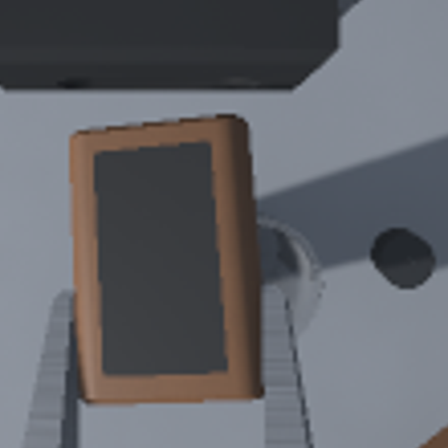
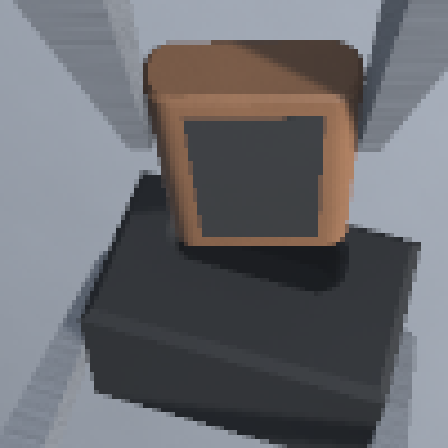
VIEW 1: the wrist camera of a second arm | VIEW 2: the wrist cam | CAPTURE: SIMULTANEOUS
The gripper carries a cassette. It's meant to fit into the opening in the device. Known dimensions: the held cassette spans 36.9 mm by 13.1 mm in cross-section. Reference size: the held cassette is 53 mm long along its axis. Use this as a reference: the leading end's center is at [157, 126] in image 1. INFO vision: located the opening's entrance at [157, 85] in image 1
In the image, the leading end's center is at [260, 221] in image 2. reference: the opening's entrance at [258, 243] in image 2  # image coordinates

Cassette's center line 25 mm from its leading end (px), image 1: [165, 251]
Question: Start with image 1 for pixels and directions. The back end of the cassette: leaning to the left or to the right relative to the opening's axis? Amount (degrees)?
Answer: 4° right
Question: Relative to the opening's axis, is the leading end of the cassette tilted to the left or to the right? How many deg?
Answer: 4° left
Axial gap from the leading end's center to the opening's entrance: 8.5 mm
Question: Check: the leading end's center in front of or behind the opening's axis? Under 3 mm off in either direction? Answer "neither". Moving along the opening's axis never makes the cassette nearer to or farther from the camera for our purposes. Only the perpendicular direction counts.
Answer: neither
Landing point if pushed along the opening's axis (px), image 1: [157, 85]
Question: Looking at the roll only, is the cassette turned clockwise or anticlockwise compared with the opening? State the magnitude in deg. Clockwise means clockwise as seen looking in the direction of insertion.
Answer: 15° anticlockwise
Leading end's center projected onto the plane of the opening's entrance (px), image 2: [258, 242]
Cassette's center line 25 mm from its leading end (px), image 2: [257, 158]
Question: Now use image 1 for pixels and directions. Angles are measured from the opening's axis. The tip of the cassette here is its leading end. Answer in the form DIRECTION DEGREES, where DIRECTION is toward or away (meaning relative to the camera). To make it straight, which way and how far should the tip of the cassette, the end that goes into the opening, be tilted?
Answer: toward 5
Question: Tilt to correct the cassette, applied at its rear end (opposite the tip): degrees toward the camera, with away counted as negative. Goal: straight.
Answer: -5°
